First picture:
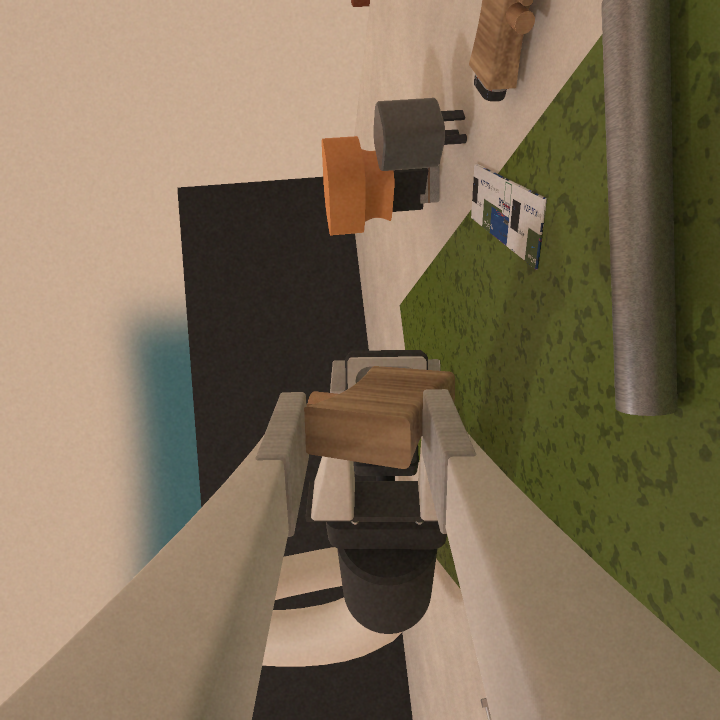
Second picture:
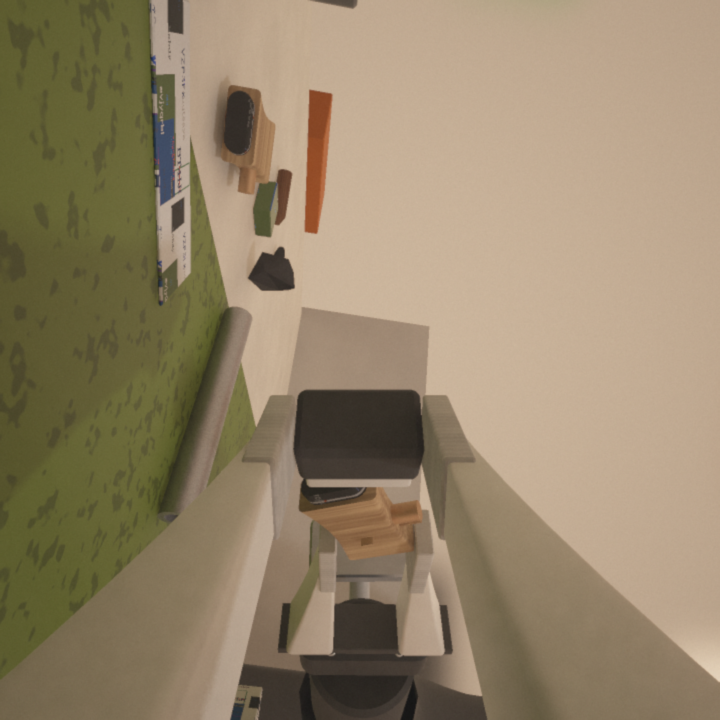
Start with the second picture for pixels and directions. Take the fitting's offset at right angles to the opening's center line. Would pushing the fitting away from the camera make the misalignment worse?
Yes
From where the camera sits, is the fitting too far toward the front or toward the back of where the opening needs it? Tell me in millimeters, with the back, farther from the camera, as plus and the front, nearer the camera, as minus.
+3 mm
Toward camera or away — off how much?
3 mm away from the camera.
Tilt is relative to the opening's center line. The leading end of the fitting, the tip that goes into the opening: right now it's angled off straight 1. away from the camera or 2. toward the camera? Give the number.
1
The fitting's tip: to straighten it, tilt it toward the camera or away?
Toward, by 9.1°.
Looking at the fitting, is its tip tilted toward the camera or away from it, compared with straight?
away
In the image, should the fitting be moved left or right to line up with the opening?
Right
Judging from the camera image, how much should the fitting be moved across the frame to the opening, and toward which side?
10 mm toward the right
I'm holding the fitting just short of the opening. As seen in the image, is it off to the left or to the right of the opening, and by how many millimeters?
To the left, 10 mm
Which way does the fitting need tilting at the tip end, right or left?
Right
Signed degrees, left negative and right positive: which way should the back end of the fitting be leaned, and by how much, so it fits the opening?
-20.3°
